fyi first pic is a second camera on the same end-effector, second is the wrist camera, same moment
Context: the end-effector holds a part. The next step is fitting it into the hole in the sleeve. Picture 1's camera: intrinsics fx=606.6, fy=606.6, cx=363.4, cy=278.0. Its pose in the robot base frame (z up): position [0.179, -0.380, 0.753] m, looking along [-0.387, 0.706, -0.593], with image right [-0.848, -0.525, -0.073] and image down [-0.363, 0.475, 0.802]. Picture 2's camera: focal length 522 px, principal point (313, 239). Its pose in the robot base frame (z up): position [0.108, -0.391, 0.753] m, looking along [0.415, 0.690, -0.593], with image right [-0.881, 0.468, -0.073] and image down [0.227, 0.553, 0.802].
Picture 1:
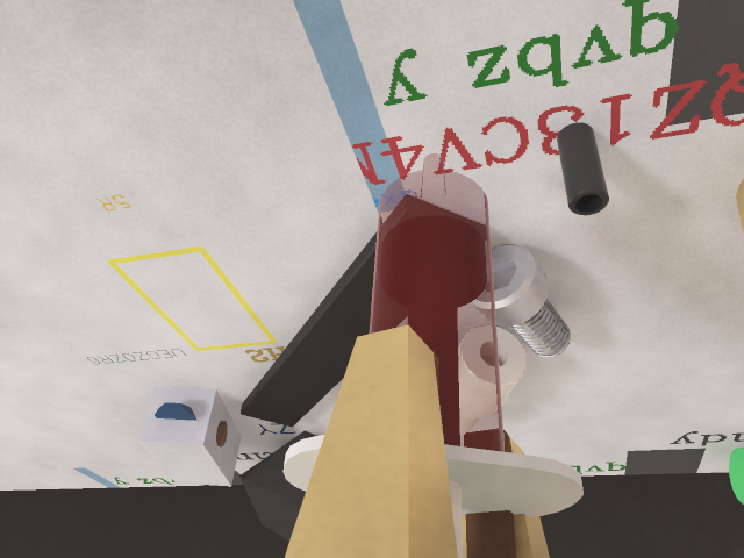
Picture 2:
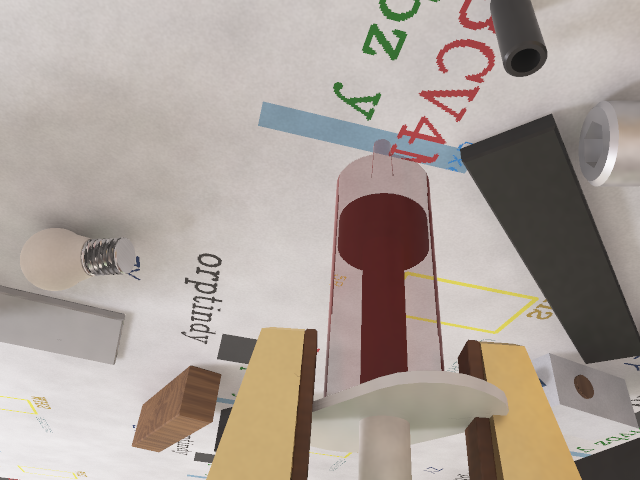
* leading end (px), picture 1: (433, 160)
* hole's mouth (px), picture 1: (588, 203)
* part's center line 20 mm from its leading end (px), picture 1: (432, 248)
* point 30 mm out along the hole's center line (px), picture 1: (617, 344)
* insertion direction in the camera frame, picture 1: [0.07, -0.80, 0.59]
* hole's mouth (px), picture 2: (525, 60)
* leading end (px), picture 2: (382, 145)
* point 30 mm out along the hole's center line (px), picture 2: (562, 190)
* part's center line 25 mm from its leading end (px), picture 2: (382, 242)
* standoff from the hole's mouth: 0.0001 m
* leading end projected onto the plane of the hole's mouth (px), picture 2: (382, 144)
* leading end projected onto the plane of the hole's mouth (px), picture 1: (433, 160)
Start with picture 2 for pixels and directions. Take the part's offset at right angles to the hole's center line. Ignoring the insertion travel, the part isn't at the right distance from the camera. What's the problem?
It's too far from the camera.
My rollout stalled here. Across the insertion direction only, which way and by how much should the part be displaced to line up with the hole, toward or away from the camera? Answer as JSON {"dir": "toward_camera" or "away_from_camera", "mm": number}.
{"dir": "toward_camera", "mm": 13.6}
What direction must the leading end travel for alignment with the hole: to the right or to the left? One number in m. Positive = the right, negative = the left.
0.0275
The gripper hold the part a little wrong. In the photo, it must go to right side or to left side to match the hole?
Right side
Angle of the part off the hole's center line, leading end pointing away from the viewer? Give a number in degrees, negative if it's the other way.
0.0
